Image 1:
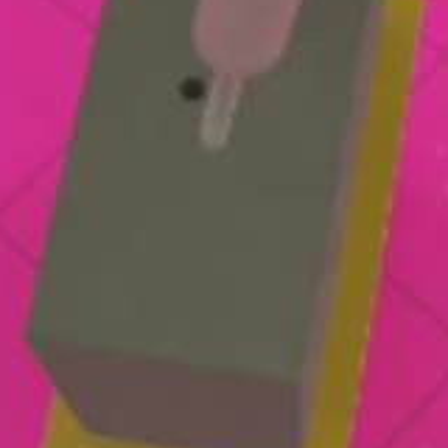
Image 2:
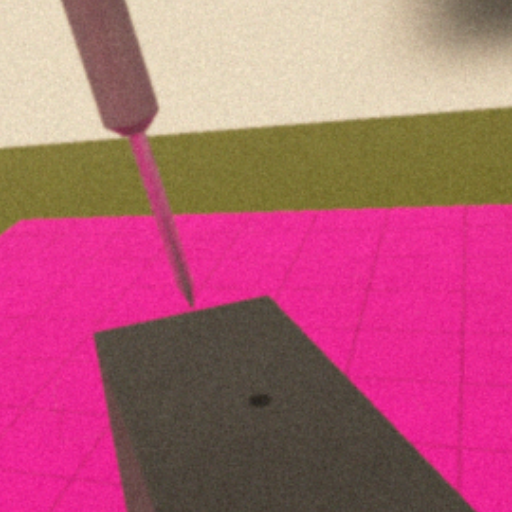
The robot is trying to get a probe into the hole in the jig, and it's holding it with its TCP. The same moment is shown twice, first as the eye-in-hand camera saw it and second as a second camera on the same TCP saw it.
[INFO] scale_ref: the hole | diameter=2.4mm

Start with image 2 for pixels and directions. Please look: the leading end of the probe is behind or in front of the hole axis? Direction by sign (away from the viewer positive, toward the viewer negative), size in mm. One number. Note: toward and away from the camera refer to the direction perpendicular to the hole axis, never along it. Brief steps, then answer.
Image 2: leading end at (193, 307), hole at (259, 400)
Image 1: leading end at (209, 150), hole at (192, 88)
Let g be the gap along the axis, d the offset away from image 2's camera, and s the offset to the right in image 2
s ≈ -5.6 mm
In image 2 it looks 10.6 mm out along the axis: 0.86 g + 0.51 d + 0.02 s = 10.6
In image 1 it looks -5.3 mm out along the axis: 0.42 g - 0.76 d + 0.5 s = -5.3
Solving: g = 7.9 mm, d = 7.7 mm
Answer: 7.7
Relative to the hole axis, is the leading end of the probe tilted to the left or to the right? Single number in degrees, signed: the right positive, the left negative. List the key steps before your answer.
Leading end at (193, 307)
30 mm back along its center line: (110, 54)
If it were straight, that would be at (152, 43)
The difference has a component of 42.2 px to the left
At about 9.71 px/mm, that's 42.2 / 9.71 = 4.3 mm
Its tail end leans asin(4.3 / 30) = 8° that way, so its leading end points to the right
Answer: 8
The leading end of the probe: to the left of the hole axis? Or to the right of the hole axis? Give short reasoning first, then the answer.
Leading end at (193, 307), hole at (259, 400)
Gap along the axis ≈ 7.9 mm
Pushed straight in, it lands at (202, 370)
Its miss has a component of 52.1 px to the left
Scale that way ≈ 9.23 px/mm
Offset = 52.1 / 9.23 = 5.6 mm
Answer: left
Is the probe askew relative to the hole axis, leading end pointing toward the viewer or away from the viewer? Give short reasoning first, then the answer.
If it were straight, the probe would be seen about 66° from end-on
It's seen about 64° from end-on
Its tail end leans 66 - 64 = 2° toward the viewer, so its leading end points away from the viewer
Answer: away
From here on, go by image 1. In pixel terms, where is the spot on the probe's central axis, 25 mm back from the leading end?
(242, 22)
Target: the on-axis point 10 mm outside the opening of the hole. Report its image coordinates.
(184, 40)
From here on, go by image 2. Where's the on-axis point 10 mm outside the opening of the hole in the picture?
(248, 313)
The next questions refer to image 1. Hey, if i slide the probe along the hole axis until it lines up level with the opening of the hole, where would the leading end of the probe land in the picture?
(214, 184)
